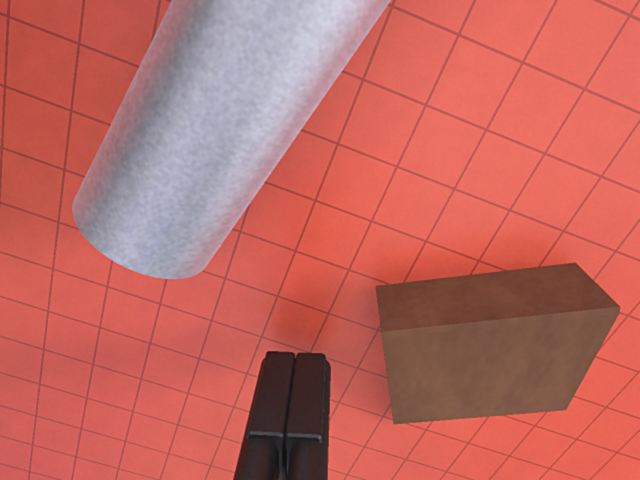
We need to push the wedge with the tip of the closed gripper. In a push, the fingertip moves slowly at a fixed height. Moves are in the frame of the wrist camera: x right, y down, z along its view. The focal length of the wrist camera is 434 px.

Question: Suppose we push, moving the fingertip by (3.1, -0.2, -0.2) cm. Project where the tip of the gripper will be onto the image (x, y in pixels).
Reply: (397, 373)

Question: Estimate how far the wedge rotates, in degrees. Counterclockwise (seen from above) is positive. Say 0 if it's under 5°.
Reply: 0
